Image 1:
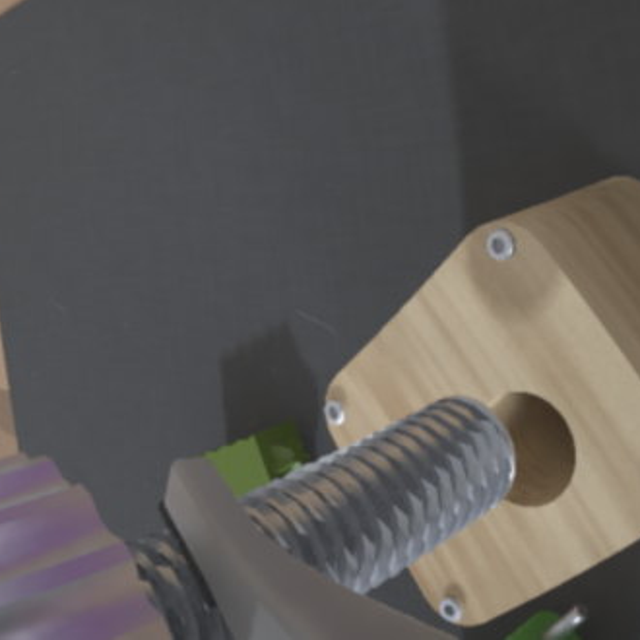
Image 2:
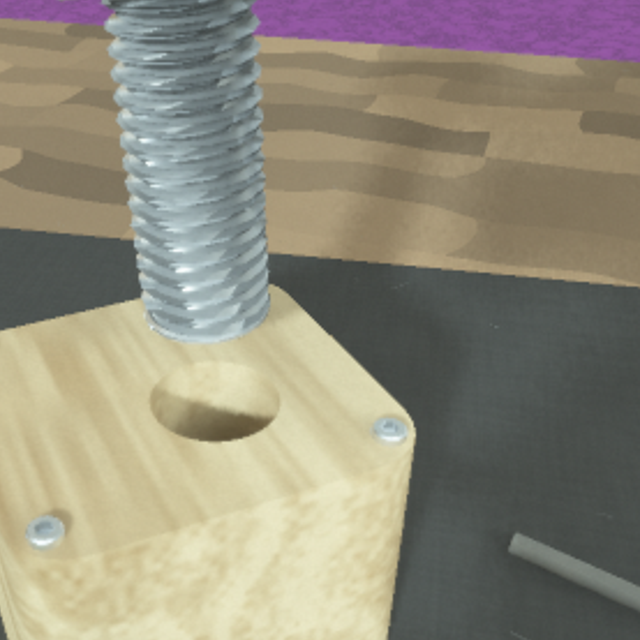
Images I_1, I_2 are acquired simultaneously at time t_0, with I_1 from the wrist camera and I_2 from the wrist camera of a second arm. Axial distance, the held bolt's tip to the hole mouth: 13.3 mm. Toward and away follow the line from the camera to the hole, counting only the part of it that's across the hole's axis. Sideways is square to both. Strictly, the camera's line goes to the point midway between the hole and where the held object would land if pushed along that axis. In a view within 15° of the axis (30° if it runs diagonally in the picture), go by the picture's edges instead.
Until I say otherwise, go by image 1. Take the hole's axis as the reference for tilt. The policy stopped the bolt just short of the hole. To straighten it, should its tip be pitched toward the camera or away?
Its tip should be pitched away from the camera.
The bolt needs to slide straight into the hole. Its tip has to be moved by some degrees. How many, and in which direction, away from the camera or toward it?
4 degrees, away from the camera.
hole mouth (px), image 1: (523, 450)
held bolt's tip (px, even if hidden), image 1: (467, 451)
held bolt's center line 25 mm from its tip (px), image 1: (355, 518)
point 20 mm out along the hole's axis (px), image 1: (454, 497)
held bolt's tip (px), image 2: (206, 311)
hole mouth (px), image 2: (214, 399)
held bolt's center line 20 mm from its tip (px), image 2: (196, 194)
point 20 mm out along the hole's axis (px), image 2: (213, 290)
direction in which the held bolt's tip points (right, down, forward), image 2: [0.12, 0.83, 0.54]
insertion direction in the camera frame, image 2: [0.06, 0.85, 0.53]
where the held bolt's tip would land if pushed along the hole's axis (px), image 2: (207, 380)
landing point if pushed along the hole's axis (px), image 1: (511, 423)
